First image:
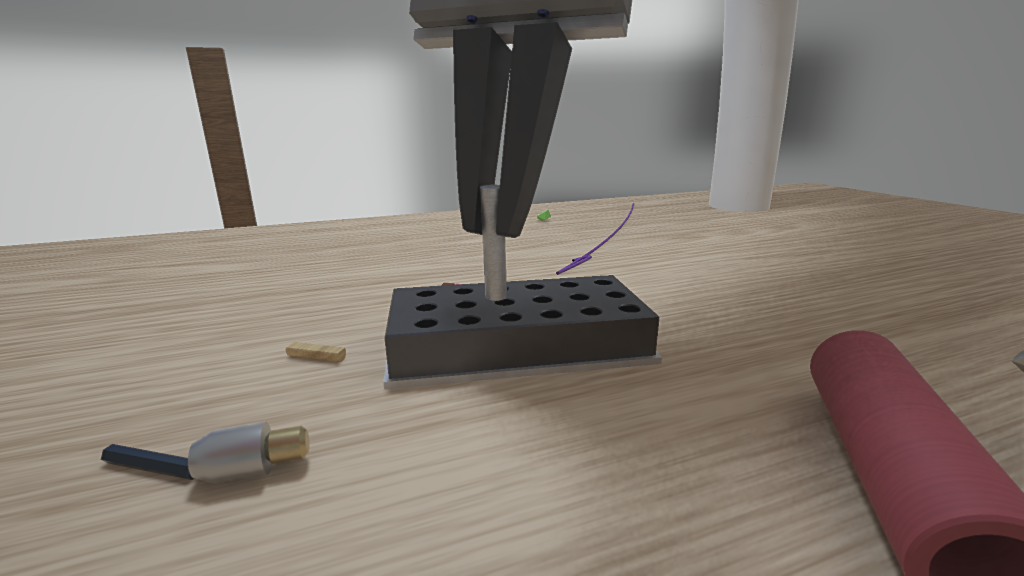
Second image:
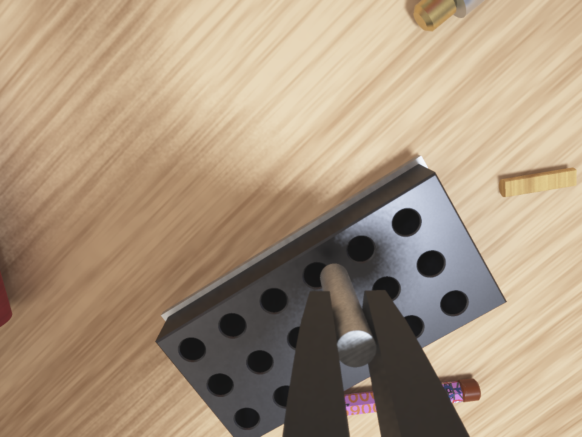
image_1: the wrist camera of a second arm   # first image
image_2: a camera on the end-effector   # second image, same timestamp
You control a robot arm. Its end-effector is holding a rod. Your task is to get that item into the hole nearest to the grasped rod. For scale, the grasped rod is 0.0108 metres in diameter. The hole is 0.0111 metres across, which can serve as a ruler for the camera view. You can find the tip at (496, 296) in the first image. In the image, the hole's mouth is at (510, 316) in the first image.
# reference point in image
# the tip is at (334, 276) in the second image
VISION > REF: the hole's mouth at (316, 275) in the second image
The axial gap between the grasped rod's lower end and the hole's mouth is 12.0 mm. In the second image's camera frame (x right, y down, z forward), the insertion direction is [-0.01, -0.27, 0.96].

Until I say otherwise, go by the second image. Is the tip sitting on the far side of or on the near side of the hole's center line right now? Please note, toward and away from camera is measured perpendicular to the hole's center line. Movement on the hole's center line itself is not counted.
Near side

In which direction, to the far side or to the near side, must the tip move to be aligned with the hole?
Far side

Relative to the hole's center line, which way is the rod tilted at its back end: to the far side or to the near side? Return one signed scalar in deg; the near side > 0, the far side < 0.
2

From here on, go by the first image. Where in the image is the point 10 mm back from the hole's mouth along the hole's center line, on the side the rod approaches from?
(510, 298)

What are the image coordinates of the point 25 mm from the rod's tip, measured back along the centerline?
(494, 248)

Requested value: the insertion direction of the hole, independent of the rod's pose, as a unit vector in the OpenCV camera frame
[0.01, 0.94, 0.34]

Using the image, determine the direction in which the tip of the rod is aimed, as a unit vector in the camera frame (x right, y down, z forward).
[0.02, 0.92, 0.38]

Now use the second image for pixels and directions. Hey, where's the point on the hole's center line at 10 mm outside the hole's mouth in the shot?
(318, 285)

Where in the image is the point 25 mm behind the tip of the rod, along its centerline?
(342, 303)

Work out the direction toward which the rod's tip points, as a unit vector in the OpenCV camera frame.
[-0.01, -0.23, 0.97]

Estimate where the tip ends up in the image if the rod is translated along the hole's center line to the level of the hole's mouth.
(331, 265)

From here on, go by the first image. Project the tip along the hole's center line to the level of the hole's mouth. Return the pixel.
(496, 318)
